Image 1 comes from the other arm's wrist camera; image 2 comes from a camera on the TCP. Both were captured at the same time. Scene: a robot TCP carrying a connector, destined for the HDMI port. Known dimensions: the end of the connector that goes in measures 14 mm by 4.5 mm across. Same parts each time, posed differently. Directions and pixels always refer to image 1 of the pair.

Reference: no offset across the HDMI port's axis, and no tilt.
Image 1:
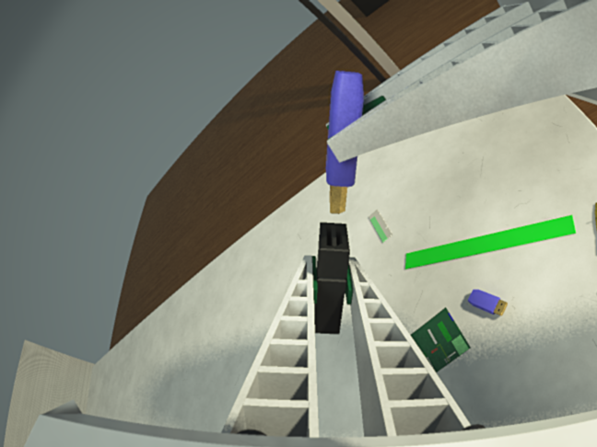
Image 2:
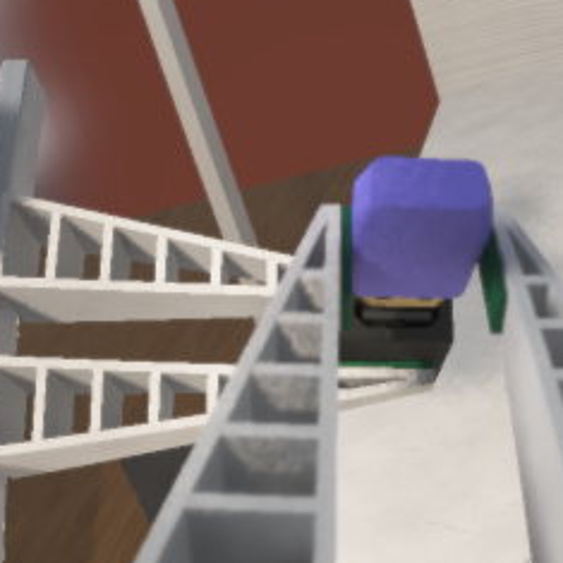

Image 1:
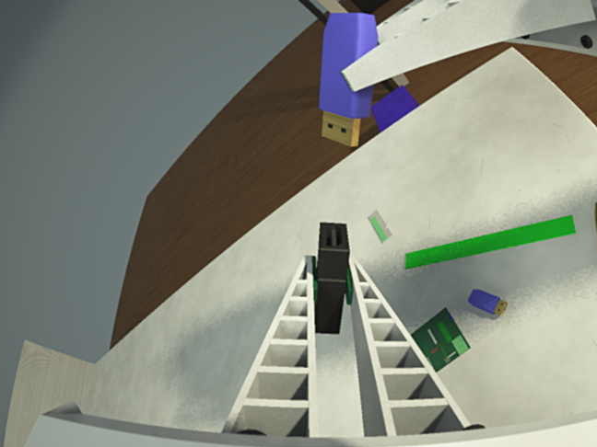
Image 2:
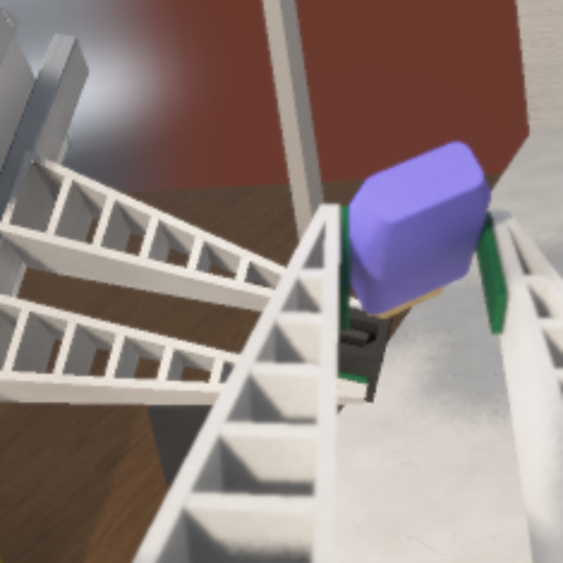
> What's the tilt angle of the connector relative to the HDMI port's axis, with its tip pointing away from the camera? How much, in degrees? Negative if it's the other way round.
2
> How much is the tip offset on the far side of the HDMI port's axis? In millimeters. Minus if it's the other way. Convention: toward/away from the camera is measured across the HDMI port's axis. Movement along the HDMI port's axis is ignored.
10.6
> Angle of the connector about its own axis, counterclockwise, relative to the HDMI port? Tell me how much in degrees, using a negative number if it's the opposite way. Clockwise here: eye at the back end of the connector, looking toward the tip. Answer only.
38
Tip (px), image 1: [341, 140]
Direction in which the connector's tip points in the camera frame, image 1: [-0.06, 0.81, 0.59]

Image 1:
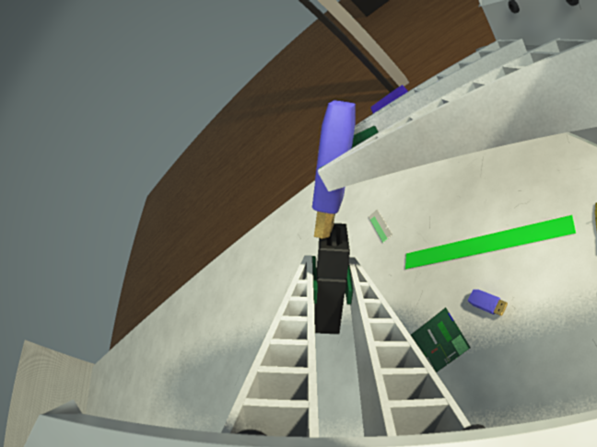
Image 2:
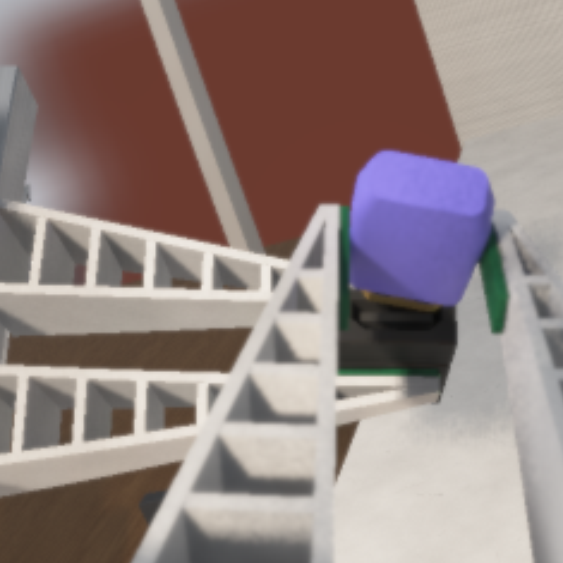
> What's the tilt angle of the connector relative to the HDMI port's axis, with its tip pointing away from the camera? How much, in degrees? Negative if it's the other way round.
-2
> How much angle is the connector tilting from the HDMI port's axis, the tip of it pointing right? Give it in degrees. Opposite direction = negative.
-3
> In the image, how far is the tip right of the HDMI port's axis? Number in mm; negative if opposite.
-3.2
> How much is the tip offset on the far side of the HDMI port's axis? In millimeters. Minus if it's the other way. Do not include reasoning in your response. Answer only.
0.6
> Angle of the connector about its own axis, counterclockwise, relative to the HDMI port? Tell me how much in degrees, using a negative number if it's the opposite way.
-10
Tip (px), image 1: [324, 229]
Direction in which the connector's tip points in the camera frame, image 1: [-0.12, 0.84, 0.53]
